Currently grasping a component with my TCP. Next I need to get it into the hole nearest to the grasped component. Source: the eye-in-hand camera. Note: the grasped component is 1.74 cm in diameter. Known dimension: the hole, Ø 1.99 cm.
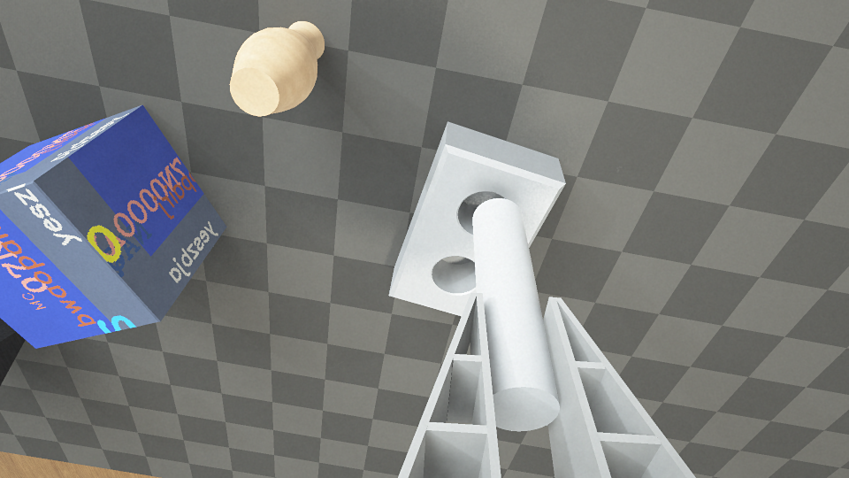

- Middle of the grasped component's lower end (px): [497, 219]
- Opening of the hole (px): [484, 215]
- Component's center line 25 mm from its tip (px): [503, 265]
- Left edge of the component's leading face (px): [472, 221]
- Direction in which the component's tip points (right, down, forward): [0.05, -0.61, 0.79]
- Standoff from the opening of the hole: 6.8 mm
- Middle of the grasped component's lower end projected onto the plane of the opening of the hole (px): [496, 208]

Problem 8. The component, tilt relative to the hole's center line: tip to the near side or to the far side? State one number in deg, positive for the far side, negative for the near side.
-1

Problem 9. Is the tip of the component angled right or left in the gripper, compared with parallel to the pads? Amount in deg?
0°

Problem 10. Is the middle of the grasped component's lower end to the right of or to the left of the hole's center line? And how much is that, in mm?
4.4 mm right

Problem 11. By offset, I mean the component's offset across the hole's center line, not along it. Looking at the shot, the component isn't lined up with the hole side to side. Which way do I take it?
Left

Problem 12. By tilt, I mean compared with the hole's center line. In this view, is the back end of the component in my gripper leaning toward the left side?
No

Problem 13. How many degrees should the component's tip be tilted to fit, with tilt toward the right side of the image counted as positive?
2°

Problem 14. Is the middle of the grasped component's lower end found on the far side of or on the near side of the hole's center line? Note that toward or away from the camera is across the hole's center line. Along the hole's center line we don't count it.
Near side

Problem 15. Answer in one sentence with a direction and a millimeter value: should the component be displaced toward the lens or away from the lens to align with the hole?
It should be displaced 2.8 mm away from the lens.
